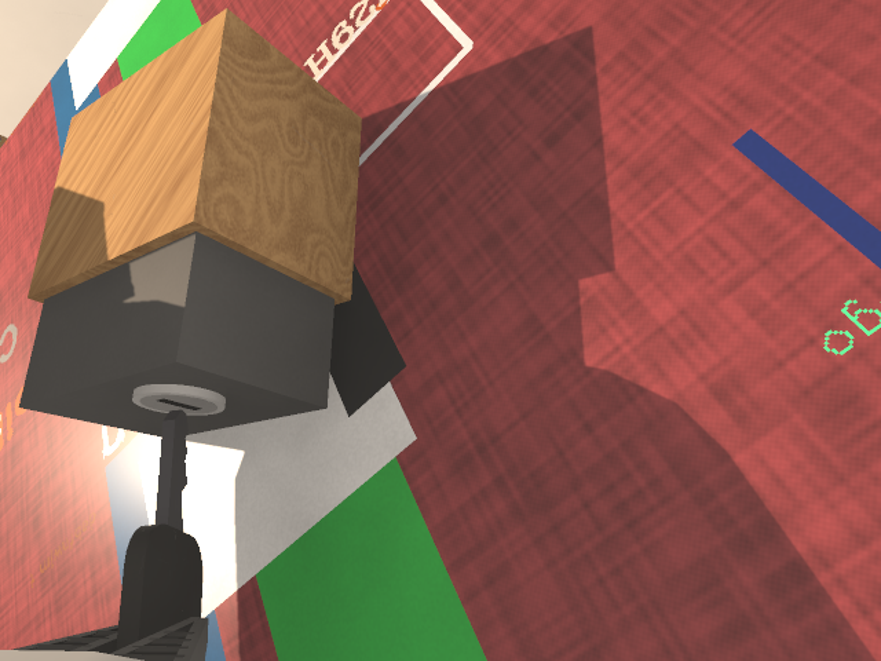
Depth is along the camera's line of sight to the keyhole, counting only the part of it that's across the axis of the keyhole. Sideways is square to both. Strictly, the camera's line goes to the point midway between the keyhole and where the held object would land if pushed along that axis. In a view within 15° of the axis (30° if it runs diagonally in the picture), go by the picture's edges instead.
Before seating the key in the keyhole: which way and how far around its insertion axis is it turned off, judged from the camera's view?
clockwise 34°

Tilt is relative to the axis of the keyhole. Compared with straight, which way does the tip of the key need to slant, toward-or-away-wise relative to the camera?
Toward the camera

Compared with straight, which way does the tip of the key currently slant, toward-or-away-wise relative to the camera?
Away from the camera

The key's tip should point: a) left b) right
b
